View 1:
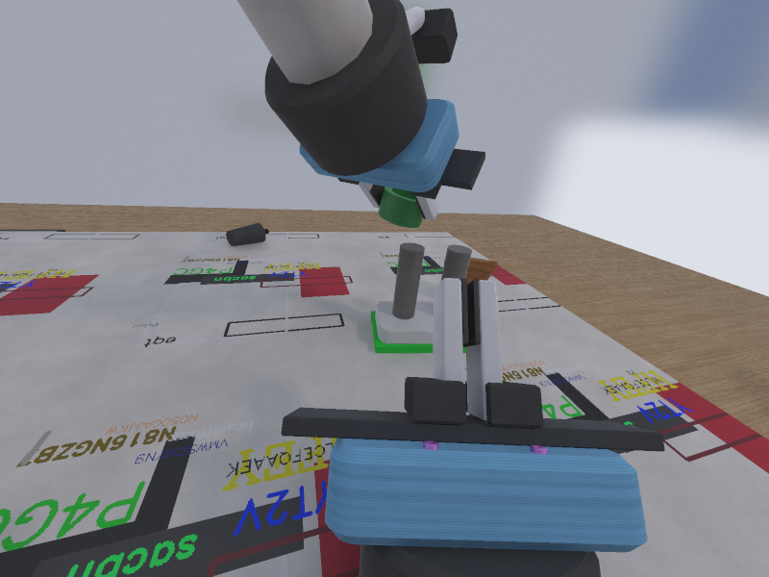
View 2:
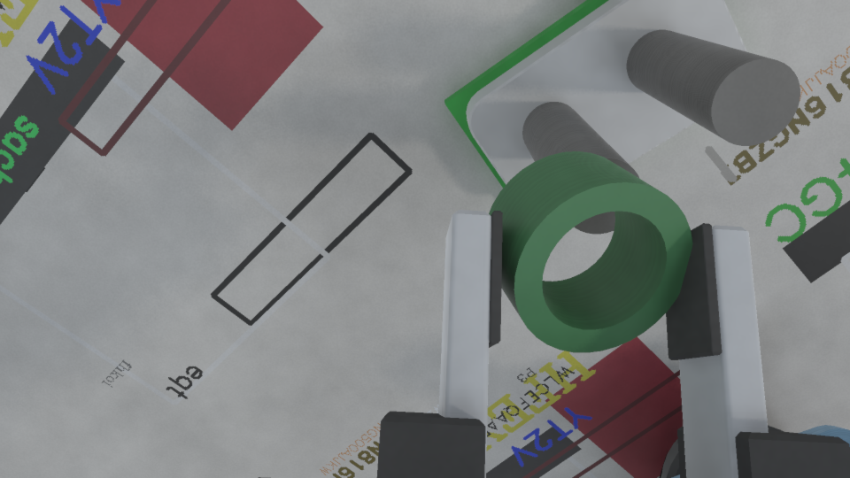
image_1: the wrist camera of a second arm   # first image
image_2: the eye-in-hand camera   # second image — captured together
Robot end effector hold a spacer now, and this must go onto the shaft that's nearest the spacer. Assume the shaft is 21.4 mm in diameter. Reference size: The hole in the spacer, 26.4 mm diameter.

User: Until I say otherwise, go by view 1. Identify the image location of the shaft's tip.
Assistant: (412, 246)
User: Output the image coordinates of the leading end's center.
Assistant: (399, 218)
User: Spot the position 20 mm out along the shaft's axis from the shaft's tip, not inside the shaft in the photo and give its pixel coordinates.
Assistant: (415, 223)
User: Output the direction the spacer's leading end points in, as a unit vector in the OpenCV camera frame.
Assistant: [-0.26, 0.82, 0.51]
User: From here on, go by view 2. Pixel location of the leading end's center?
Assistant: (562, 230)
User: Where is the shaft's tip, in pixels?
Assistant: (601, 197)
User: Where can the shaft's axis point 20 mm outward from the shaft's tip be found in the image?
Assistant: (624, 228)
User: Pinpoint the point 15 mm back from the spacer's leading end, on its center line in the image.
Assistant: (591, 259)
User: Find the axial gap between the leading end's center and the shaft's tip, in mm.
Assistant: 21.4
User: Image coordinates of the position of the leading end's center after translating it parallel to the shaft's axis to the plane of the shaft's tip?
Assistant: (544, 196)
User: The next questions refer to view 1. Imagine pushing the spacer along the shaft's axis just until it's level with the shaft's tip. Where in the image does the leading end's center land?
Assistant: (396, 242)
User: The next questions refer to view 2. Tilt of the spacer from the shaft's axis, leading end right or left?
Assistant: left
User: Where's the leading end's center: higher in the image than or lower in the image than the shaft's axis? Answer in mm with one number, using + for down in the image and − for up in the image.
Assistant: -0.1
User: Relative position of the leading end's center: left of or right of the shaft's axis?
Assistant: left
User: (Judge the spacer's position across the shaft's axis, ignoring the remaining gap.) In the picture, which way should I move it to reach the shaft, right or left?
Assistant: right
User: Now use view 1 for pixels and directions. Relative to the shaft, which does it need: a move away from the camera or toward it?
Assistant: toward
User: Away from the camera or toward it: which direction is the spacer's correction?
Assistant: Toward the camera.
